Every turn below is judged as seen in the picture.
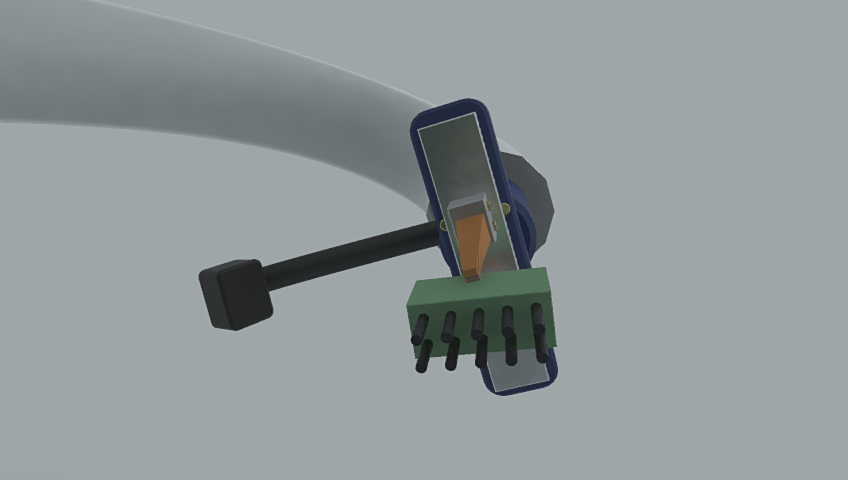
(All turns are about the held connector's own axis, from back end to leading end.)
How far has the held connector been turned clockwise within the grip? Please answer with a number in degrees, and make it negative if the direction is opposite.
+8.4

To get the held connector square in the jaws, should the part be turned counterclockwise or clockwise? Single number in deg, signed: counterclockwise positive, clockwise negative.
+8.4
